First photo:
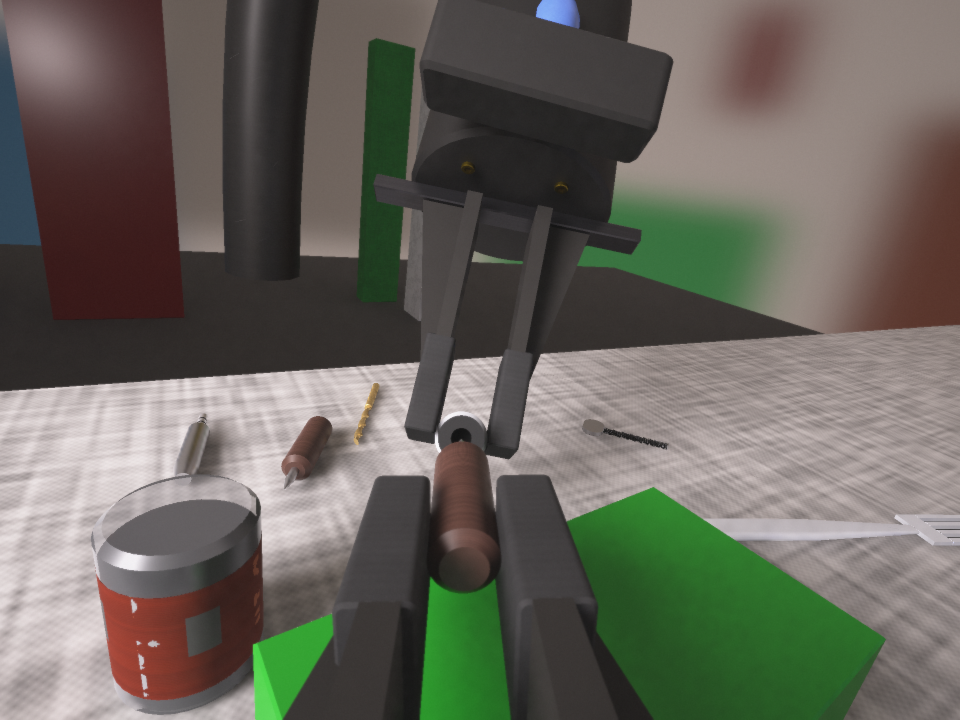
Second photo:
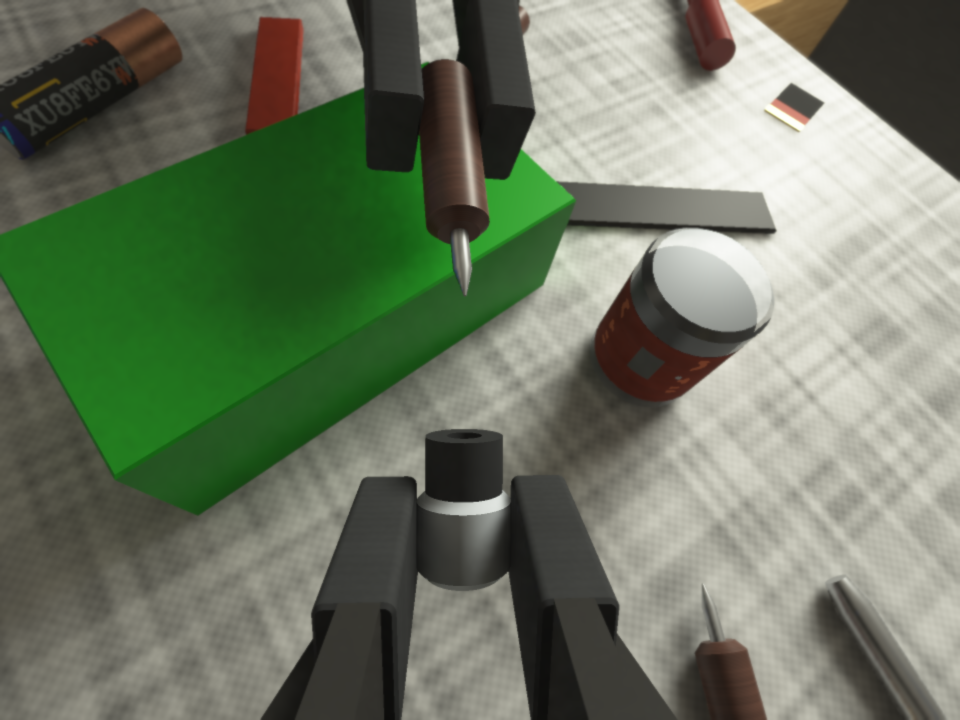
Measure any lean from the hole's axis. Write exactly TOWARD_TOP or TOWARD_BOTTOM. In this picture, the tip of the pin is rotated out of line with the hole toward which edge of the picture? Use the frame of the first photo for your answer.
TOWARD_TOP
